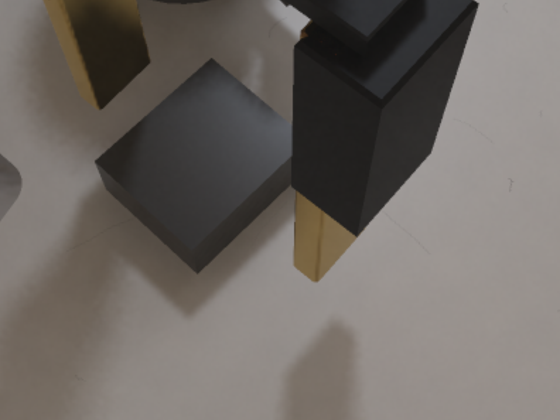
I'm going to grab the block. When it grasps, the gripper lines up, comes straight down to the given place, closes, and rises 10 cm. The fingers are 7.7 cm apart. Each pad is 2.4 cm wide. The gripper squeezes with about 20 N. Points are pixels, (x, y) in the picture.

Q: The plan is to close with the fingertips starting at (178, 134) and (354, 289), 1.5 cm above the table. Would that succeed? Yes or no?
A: No
